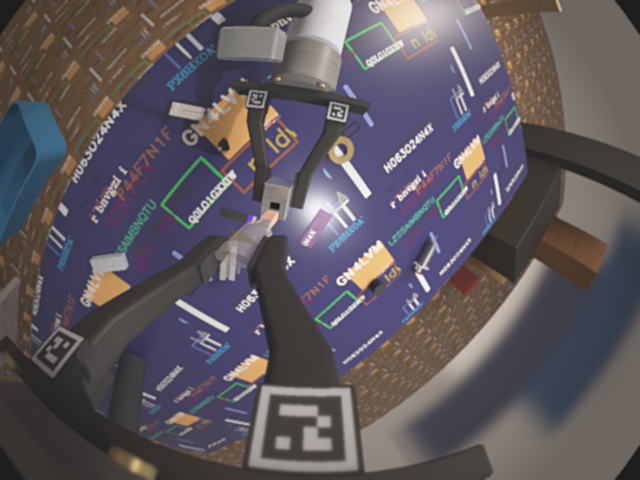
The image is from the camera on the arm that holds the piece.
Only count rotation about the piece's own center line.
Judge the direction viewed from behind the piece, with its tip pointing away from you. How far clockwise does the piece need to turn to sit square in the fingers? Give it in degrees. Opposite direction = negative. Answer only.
-11.6
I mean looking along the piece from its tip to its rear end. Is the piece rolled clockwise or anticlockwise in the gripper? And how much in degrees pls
11.6 deg anticlockwise
